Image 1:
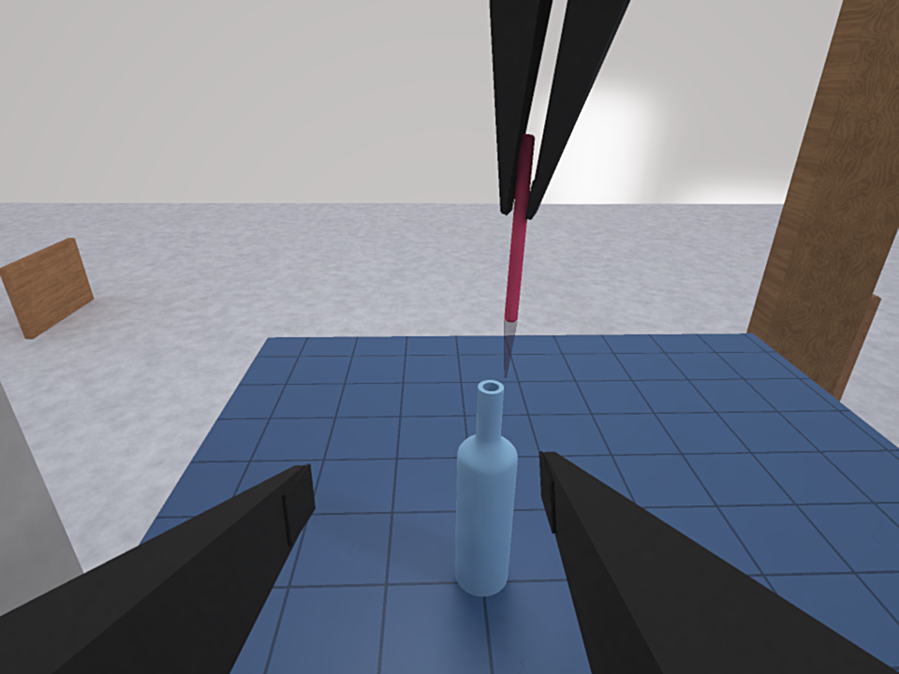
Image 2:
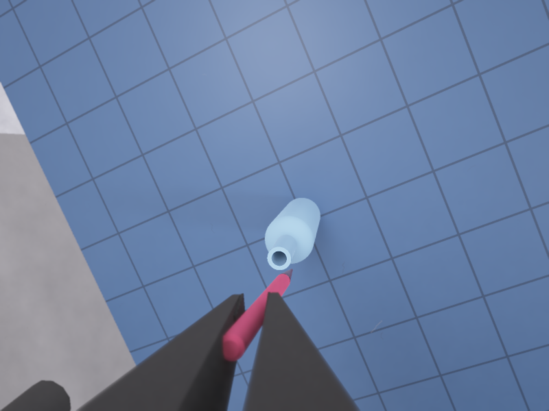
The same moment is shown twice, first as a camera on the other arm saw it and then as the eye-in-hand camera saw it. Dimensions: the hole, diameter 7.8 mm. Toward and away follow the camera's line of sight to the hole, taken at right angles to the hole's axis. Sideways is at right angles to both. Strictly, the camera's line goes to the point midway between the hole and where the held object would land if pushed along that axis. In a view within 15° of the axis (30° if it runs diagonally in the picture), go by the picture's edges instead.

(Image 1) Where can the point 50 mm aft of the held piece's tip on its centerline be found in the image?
(515, 266)
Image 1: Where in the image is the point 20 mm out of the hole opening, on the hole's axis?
(492, 348)
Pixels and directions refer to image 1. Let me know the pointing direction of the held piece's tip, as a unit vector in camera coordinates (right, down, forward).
[-0.05, 0.95, 0.31]
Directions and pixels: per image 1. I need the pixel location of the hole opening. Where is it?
(490, 386)
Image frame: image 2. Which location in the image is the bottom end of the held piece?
(291, 269)
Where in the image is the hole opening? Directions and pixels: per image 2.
(279, 258)
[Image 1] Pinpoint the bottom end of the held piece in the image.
(505, 377)
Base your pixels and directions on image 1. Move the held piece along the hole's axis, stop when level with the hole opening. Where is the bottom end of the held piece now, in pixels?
(504, 393)
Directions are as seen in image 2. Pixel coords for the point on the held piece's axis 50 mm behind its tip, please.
(272, 293)
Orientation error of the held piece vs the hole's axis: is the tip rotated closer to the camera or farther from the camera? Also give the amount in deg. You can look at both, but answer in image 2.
Farther, 8 degrees
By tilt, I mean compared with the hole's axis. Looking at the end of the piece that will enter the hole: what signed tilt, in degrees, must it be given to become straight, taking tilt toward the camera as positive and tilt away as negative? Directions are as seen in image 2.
8°
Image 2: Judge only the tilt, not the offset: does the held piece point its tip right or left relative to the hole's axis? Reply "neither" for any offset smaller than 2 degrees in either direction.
Right
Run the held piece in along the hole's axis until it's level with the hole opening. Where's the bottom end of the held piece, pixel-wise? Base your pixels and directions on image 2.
(293, 264)
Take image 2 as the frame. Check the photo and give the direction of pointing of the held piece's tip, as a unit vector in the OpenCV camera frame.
[0.17, 0.00, 0.98]
